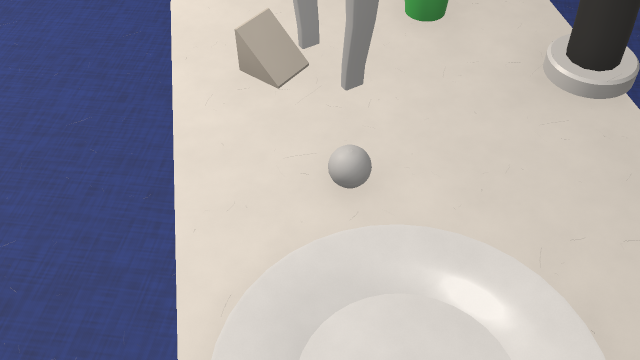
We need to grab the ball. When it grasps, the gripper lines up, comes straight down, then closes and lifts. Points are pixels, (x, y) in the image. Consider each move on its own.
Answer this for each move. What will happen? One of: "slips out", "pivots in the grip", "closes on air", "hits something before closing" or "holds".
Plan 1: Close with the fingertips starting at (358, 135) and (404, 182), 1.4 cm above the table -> closes on air
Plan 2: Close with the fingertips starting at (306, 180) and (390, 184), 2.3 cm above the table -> slips out
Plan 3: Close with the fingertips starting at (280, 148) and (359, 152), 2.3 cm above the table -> hits something before closing
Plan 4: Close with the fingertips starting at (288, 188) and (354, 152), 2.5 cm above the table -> hits something before closing
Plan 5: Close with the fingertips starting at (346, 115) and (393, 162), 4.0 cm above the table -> closes on air
